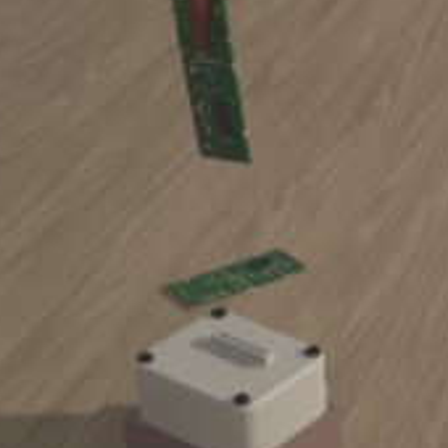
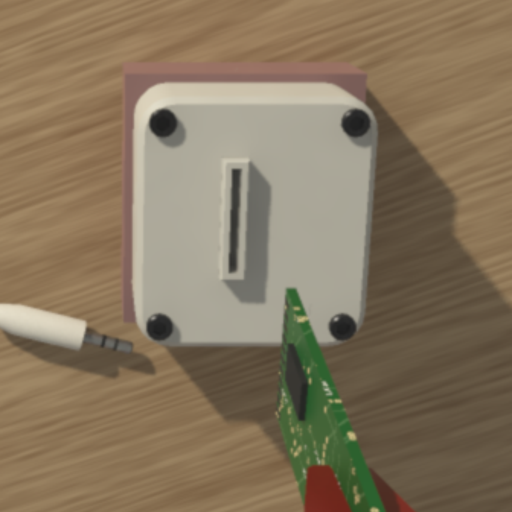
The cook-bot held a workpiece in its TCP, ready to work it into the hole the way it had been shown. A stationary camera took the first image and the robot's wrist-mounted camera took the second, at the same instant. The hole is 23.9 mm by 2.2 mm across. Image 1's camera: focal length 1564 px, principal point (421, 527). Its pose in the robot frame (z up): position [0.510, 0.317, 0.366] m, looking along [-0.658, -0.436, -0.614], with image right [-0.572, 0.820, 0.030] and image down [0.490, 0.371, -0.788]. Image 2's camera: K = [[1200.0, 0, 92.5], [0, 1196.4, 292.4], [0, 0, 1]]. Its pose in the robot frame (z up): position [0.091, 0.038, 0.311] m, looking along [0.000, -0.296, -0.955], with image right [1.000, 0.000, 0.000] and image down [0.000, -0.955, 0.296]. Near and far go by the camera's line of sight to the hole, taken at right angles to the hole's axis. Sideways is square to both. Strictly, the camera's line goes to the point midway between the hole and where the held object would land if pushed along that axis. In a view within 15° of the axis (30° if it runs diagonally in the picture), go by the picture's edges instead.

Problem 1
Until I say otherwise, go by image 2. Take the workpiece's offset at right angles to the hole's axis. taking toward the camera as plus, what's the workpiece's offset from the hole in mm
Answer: -3.4 mm
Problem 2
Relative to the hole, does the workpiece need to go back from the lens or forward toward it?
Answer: Forward toward the lens, 3.4 mm.
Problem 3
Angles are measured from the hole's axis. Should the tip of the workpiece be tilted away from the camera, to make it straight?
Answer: Yes
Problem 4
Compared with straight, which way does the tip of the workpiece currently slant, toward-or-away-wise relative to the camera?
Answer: Toward the camera
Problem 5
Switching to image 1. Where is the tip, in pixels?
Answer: (225, 160)
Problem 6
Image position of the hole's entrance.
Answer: (242, 342)
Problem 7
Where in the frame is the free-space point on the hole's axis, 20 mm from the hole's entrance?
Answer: (240, 296)
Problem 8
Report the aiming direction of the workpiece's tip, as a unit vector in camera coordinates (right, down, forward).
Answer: [0.10, 0.83, 0.56]
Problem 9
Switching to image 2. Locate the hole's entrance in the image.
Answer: (235, 221)
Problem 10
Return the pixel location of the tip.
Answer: (285, 351)
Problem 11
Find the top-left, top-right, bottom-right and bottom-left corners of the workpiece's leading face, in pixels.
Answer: (285, 287), (295, 287), (285, 412), (275, 412)
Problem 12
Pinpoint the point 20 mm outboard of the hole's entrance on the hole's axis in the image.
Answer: (246, 245)
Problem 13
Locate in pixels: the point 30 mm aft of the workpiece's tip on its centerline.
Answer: (320, 452)
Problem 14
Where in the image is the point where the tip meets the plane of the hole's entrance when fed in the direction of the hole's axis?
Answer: (234, 238)
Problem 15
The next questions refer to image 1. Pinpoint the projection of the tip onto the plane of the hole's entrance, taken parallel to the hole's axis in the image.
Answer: (234, 339)
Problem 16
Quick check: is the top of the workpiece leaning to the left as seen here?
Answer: Yes.
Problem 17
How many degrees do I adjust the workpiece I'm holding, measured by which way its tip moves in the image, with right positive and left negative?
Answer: -7°
